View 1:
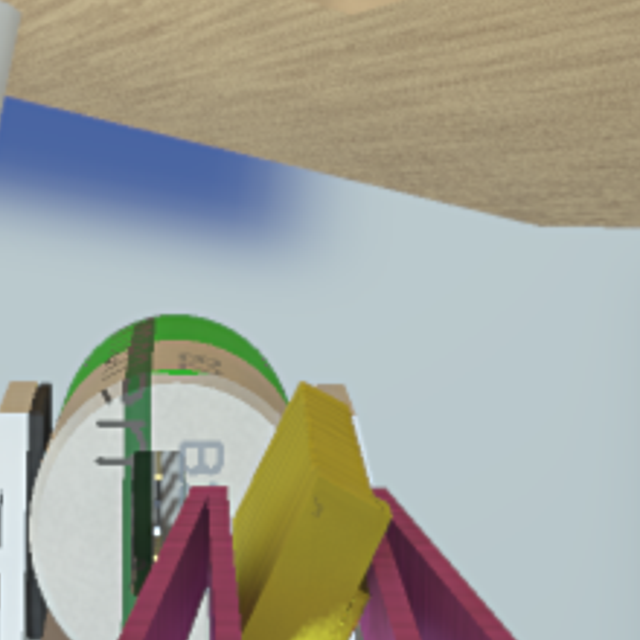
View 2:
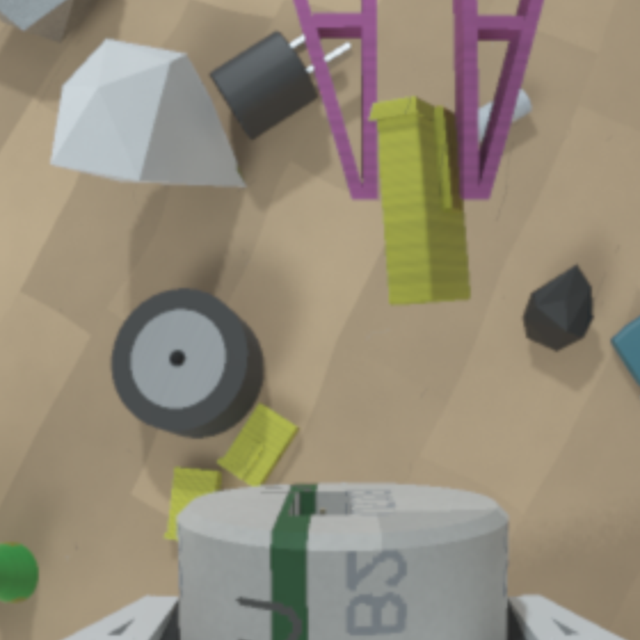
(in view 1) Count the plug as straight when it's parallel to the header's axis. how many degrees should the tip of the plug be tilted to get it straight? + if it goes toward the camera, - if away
-3°
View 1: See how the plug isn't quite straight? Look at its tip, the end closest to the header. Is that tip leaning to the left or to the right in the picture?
Right
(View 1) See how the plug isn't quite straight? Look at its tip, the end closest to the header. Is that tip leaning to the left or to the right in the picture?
Right
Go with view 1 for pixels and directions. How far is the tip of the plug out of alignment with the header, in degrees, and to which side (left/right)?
4 degrees, right
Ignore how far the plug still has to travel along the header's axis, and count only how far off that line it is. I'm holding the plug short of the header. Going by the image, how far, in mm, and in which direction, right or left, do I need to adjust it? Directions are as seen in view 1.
15 mm, left
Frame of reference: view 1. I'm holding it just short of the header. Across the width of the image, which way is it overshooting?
To the right.
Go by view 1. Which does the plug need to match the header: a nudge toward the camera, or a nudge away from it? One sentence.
It needs a nudge away from the camera.
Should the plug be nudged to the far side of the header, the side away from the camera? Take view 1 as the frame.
Yes
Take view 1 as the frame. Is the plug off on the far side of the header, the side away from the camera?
No
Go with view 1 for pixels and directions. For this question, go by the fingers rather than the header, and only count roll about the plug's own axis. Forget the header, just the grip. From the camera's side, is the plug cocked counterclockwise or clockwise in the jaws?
clockwise
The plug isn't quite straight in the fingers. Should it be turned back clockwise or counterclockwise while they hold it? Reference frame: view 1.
It should be turned back counterclockwise, 27 degrees.
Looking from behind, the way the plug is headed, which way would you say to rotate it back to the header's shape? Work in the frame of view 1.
Counterclockwise.
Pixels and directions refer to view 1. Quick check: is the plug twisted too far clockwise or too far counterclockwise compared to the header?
clockwise
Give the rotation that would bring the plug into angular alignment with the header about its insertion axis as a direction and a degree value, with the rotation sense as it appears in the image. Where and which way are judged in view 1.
anticlockwise 27 deg
